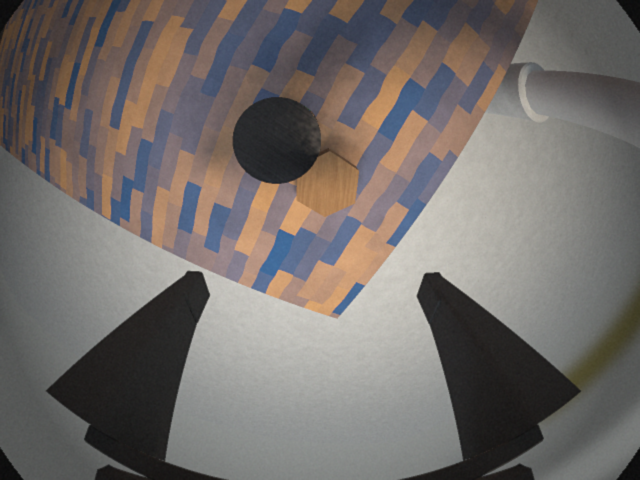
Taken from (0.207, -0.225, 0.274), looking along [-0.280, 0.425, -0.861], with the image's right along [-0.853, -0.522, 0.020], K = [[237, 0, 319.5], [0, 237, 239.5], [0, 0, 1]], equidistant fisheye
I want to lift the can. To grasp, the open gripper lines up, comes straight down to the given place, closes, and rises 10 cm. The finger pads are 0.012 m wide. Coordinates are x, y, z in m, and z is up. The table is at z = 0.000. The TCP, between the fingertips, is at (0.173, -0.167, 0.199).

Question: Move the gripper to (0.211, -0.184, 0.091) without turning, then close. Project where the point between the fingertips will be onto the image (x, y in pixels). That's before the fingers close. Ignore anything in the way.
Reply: (282, 157)

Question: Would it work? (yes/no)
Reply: yes
